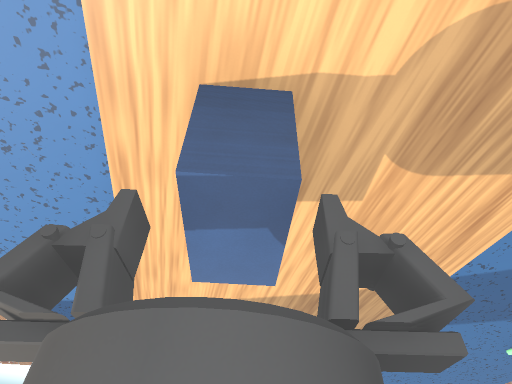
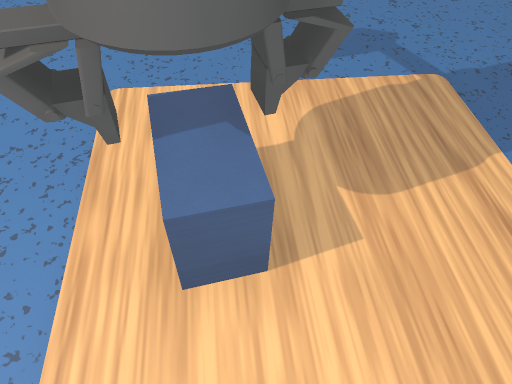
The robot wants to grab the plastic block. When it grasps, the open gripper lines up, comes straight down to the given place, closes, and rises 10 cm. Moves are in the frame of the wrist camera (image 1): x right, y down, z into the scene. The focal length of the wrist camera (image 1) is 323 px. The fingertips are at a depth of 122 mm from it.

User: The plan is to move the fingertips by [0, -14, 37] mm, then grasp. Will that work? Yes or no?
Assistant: Yes
